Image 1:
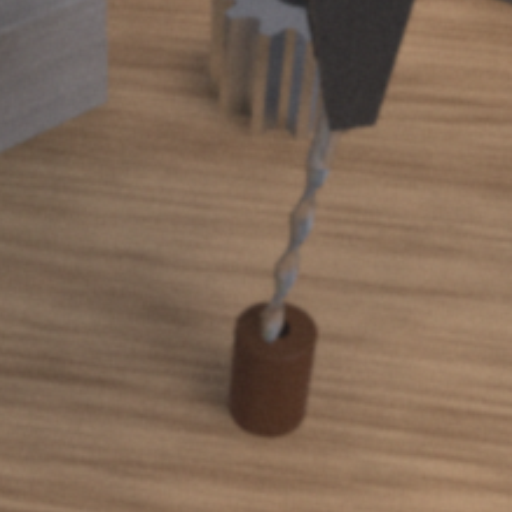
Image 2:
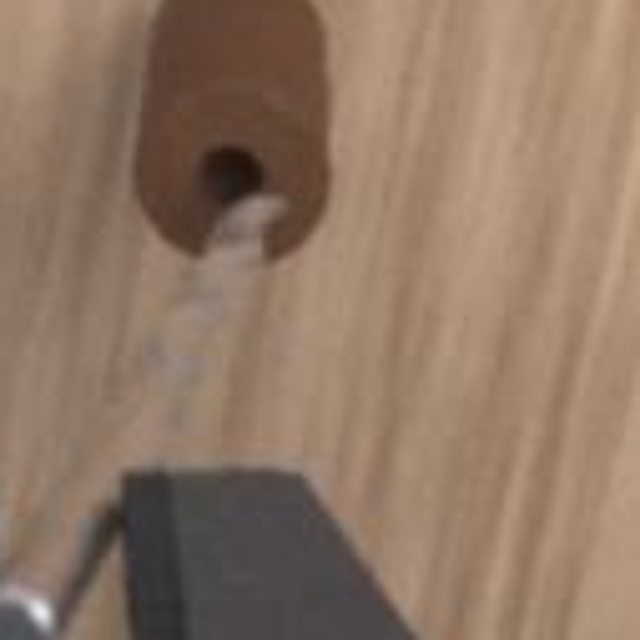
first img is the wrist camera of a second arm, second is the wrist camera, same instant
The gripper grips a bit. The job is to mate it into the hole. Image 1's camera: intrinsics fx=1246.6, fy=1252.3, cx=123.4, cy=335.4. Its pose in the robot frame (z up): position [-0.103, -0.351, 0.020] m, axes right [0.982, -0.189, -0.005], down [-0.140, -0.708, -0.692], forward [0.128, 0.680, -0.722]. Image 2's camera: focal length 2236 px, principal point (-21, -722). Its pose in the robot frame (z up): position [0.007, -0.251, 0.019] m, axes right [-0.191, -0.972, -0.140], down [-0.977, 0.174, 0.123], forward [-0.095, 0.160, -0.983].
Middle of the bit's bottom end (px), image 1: (266, 335)
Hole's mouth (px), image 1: (276, 328)
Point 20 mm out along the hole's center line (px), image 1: (289, 219)
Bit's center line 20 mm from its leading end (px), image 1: (304, 211)
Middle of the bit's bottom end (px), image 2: (260, 208)
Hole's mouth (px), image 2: (230, 178)
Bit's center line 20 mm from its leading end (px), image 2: (183, 341)
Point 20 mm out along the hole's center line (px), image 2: (219, 386)
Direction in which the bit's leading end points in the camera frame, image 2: [0.31, 0.06, 0.95]
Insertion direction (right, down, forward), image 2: [0.14, -0.12, 0.98]
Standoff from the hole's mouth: 0 mm
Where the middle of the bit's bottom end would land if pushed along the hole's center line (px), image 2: (260, 205)
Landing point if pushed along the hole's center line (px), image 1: (266, 337)
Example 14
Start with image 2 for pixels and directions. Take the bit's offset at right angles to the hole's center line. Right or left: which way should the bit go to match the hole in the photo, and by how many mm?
Left, 2 mm
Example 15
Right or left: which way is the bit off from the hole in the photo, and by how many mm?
Right, 2 mm
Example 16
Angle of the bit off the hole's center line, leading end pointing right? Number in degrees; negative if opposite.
10.5
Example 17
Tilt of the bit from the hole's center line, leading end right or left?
Right
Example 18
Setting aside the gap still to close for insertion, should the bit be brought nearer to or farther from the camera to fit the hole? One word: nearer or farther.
nearer
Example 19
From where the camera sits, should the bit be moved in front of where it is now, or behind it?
in front
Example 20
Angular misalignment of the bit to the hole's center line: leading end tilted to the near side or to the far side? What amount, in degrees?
10.4° to the far side
